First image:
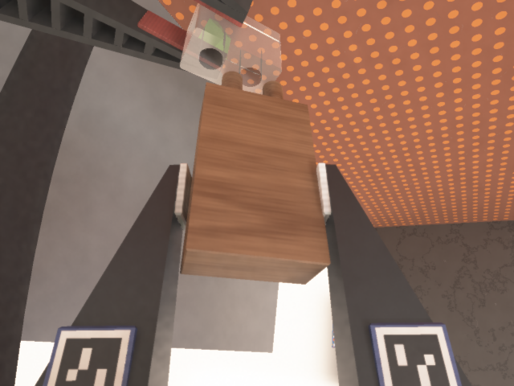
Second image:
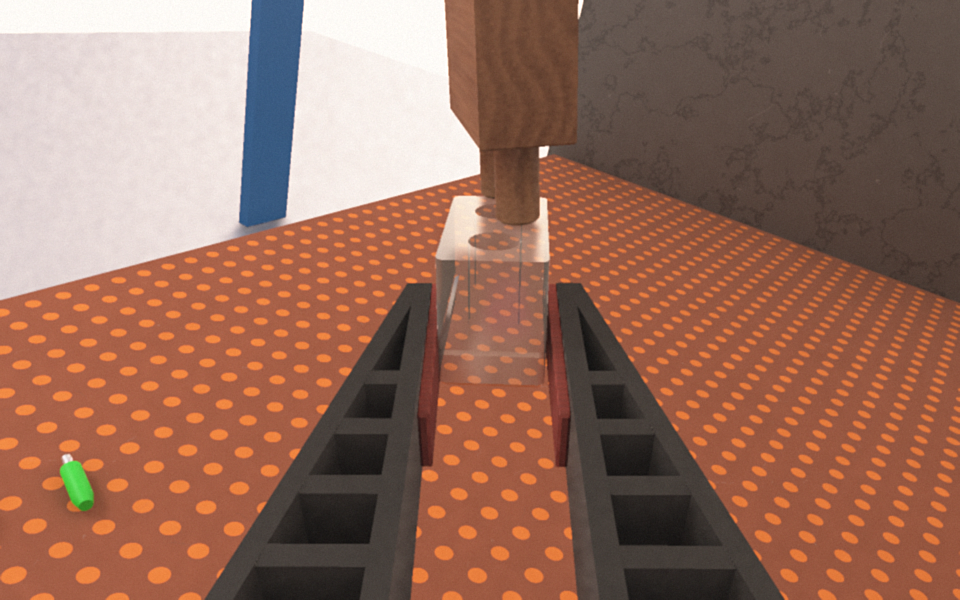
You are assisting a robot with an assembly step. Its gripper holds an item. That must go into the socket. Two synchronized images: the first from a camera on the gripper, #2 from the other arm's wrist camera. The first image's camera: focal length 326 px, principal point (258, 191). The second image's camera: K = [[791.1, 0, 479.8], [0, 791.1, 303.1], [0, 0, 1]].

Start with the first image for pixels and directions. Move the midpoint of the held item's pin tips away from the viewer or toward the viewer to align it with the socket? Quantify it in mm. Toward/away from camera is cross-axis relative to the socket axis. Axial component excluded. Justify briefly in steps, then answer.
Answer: The first image: tip at (252, 83), socket at (231, 68)
The second image: tip at (508, 206), socket at (496, 225)
Let g be the gap along the axis, d the offset away from the first image's camera, and s the offset to the right in the first image
s ≈ 8.7 mm
In the first image it looks 4.6 mm out along the axis: 0.6 g + 0.8 d - 0.04 s = 4.6
In the second image it looks 3.7 mm out along the axis: 0.94 g + 0.12 d + 0.3 s = 3.7
Solving: g = 0.4 mm, d = 5.9 mm
=> Toward, 5.9 mm
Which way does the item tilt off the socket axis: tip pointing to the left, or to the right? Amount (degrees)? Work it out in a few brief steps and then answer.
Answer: Tip at (252, 83)
50 mm back along its center line: (253, 186)
If it were straight, that would be at (250, 189)
The difference has a component of 2.6 px to the right
At about 3.18 px/mm, that's 2.6 / 3.18 = 0.8 mm
Its rear end leans asin(0.8 / 50) = 1° that way, so its tip points to the left
=> Left, 1°
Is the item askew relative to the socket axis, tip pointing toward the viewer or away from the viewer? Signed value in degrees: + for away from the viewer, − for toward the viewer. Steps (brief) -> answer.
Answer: Tip at (252, 83)
50 mm back along its center line: (253, 186)
If it were straight, that would be at (250, 189)
The difference has a component of 3.2 px toward the viewer
At about 1.75 px/mm, that's 3.2 / 1.75 = 1.8 mm
Its rear end leans asin(1.8 / 50) = 2° that way, so its tip points away from the viewer
=> 2
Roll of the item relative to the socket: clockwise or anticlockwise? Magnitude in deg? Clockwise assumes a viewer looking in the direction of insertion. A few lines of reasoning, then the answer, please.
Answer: Across its tip, its midline runs from (222, 76) to (281, 90)
Matched to the socket, that would run from (224, 71) to (278, 95)
So it's rolled about 13° anticlockwise
=> Anticlockwise, 13°
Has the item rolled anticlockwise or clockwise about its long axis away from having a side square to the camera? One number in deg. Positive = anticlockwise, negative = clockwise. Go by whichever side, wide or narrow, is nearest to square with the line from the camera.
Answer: -15
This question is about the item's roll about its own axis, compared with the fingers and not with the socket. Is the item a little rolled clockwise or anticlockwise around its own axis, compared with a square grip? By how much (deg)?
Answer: Clockwise, 15°
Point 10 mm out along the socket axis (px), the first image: (229, 86)
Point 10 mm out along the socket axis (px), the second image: (497, 171)
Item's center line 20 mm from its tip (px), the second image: (506, 101)
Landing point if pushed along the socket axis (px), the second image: (508, 207)
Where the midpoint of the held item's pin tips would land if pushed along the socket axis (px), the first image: (252, 83)
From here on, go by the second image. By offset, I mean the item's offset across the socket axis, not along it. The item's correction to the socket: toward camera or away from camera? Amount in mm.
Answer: Toward camera, 10.3 mm.
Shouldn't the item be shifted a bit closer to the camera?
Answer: Yes
